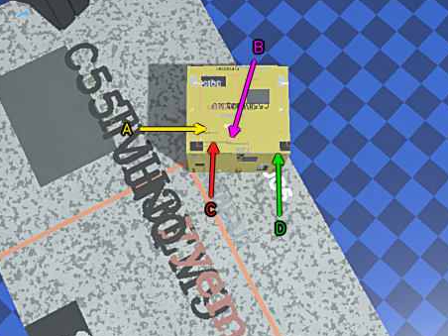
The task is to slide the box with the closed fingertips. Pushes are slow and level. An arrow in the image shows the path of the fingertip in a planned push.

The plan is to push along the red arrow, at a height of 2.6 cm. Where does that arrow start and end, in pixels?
From (211, 196) to (213, 144)

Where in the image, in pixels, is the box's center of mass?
(236, 121)

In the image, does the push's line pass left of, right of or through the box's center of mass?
Left of it

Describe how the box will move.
It slides, and turns clockwise by about 25° (seen from above).
